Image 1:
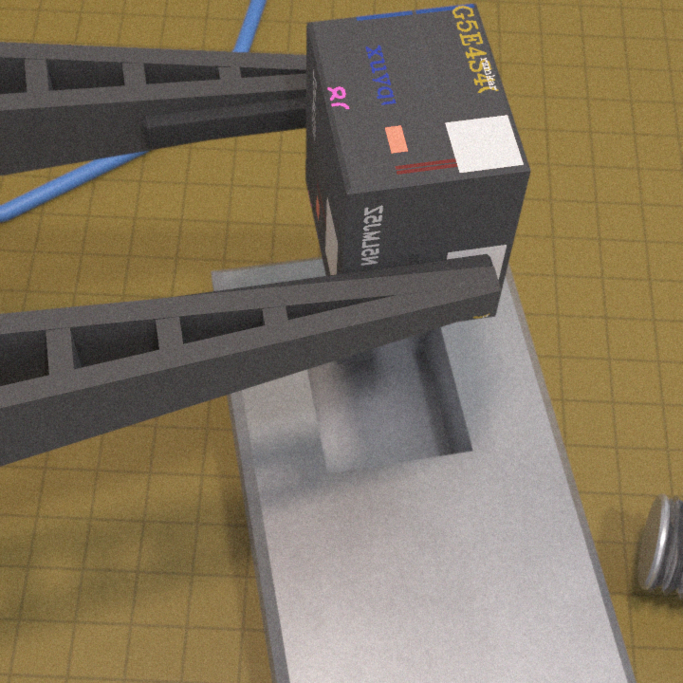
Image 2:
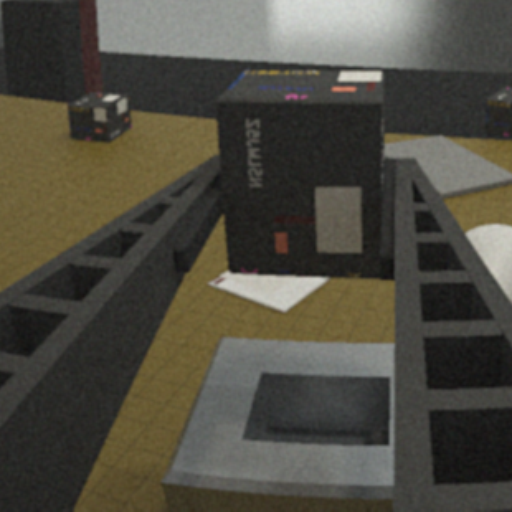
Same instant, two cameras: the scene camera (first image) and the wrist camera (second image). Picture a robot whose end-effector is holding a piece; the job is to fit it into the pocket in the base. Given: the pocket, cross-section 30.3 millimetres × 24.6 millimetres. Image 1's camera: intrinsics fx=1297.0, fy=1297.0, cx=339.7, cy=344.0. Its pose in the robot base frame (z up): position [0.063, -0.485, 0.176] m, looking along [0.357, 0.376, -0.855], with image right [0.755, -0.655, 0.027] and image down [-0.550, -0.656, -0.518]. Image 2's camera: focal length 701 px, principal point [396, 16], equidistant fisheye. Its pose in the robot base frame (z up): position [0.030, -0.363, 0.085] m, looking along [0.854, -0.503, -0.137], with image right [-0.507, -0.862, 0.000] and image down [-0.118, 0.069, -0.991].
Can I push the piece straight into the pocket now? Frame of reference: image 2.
Yes. It's lined up and straight, so slide it straight in.
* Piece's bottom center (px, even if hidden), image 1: [397, 249]
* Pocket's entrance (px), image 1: [382, 383]
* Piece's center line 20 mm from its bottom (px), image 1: [407, 161]
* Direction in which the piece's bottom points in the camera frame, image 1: [-0.03, 0.52, 0.86]
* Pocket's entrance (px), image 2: [320, 407]
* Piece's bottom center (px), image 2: [311, 251]
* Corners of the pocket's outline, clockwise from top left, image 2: [261, 372], [390, 376], [389, 446], [241, 439]
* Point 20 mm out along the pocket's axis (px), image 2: [315, 335]
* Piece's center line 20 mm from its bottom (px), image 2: [307, 155]
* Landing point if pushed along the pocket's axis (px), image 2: [320, 408]
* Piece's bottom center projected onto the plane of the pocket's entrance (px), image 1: [382, 384]

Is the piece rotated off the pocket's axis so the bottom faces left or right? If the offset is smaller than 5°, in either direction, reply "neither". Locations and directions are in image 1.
neither
